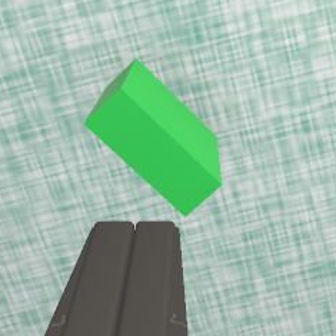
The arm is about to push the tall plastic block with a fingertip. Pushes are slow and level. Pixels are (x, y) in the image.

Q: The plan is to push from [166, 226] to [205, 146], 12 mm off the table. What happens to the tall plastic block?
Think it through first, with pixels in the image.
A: In the image, it goes mostly up.
The center of mass is at [158, 131]. Projected to the push's height, it's at [161, 119].
The push's line passes right of the center of mass.
Pushing up, right of the center of mass, turns it counterclockwise.
Answer: It slides, and turns counterclockwise by about 35° (seen from above).
